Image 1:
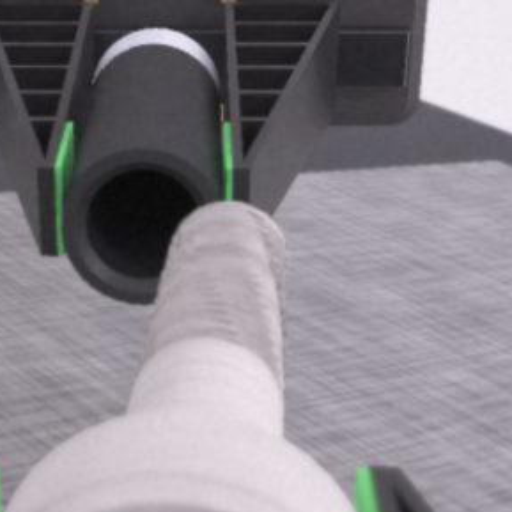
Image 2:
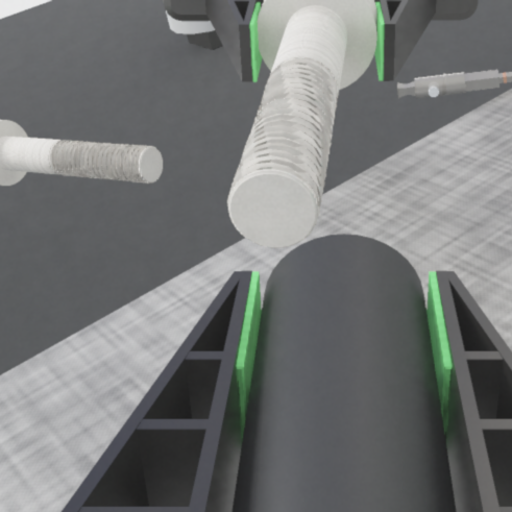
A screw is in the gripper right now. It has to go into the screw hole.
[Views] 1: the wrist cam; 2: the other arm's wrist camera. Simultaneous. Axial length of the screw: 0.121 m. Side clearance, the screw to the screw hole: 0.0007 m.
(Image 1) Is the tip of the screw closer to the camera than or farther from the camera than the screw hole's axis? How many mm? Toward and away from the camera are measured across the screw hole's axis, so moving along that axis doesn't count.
6.0 mm closer

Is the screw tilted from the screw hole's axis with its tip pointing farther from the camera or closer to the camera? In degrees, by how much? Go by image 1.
4° farther

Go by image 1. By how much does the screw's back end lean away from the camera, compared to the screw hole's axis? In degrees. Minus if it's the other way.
-4

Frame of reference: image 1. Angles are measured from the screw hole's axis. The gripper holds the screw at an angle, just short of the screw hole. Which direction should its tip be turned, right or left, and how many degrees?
Left, 4 degrees
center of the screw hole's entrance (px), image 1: [143, 229]
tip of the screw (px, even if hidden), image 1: [228, 257]
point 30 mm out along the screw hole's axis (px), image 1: [136, 294]
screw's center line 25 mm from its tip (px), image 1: [221, 308]
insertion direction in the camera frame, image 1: [0.03, -0.51, 0.86]
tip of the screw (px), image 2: [272, 211]
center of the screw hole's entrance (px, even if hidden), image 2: [344, 304]
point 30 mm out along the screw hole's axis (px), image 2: [344, 229]
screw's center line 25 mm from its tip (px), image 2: [286, 157]
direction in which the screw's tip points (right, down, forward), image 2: [-0.06, 0.58, -0.81]
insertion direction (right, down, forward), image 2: [0.00, 0.52, -0.85]
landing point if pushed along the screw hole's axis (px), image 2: [262, 279]
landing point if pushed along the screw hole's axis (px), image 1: [226, 200]
